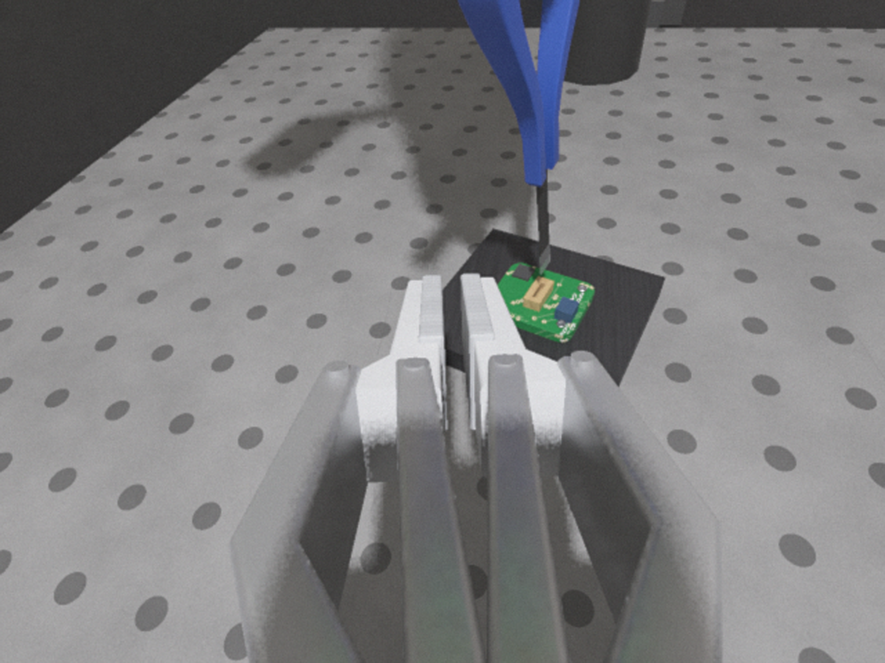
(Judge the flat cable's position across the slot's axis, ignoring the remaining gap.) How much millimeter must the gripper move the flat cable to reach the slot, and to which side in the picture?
1.9 mm to the left

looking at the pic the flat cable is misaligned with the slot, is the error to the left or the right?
to the right

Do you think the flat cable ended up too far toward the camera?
No

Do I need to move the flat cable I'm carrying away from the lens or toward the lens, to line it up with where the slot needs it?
I need to move it toward the lens.

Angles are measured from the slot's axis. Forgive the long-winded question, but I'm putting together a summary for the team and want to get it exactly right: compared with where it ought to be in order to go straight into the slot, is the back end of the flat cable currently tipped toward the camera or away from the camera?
Toward

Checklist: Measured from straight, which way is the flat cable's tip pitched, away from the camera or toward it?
The tip is pitched 3.7° away from the camera.

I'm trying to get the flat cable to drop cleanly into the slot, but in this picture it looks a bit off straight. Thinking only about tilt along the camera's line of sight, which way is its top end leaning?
Toward the camera

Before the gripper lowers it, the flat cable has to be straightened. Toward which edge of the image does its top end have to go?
Right

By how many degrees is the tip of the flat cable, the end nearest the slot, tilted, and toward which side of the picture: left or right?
5.3° to the right

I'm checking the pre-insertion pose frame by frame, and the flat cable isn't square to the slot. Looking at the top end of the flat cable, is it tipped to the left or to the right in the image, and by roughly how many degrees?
To the left, about 5.3°
